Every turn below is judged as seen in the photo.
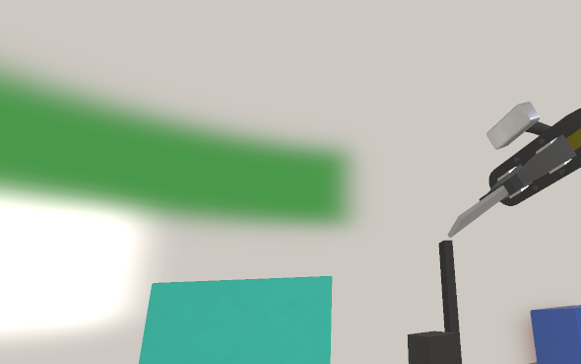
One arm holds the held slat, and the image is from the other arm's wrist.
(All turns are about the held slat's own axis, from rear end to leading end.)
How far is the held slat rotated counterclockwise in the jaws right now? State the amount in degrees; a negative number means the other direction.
18

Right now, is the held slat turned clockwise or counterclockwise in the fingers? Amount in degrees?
18° counterclockwise
